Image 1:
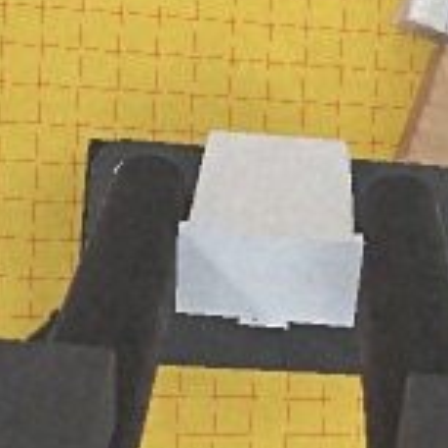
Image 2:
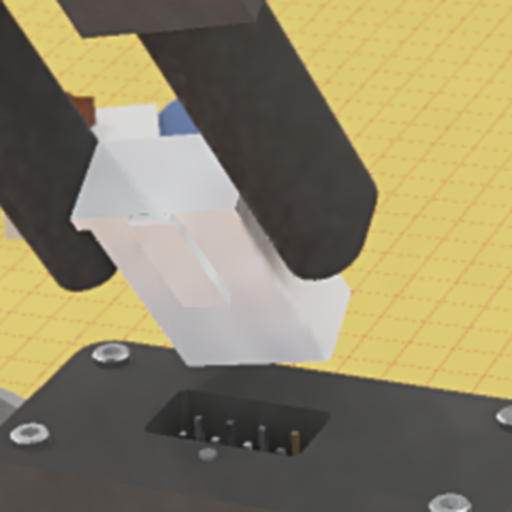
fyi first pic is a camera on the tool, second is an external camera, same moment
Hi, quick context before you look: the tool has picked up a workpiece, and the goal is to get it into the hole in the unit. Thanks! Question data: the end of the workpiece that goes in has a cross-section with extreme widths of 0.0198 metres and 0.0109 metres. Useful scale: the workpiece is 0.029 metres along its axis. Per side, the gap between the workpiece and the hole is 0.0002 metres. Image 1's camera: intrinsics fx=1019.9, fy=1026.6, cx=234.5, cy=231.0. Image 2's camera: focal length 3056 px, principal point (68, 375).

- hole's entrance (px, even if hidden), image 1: (268, 253)
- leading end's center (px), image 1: (275, 170)
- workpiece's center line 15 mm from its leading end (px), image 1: (271, 220)
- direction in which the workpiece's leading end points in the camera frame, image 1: [0.07, -0.48, 0.87]
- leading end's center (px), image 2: (268, 328)
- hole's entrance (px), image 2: (238, 422)
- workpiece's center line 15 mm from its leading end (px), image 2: (217, 252)
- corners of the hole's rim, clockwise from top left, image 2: (181, 388), (335, 412), (297, 457), (140, 431)
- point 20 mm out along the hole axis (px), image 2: (226, 269)
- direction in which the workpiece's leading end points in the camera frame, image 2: [0.44, 0.58, 0.68]
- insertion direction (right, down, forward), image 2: [0.09, 0.88, 0.46]
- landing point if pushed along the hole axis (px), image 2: (271, 375)
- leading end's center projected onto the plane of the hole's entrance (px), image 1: (267, 171)

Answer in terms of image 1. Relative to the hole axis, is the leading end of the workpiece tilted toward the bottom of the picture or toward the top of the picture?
up

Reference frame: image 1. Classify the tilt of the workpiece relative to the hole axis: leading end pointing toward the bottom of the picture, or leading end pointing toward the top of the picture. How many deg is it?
27 deg up

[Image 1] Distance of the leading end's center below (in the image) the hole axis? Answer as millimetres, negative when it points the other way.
-12

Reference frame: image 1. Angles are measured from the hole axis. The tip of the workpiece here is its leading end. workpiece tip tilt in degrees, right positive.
12

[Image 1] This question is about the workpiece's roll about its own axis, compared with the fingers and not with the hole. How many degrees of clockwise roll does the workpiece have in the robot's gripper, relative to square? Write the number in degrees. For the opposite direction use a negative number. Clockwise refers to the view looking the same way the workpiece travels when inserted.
0

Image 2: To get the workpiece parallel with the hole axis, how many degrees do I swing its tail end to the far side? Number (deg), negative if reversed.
22

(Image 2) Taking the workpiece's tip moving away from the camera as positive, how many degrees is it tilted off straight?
22°
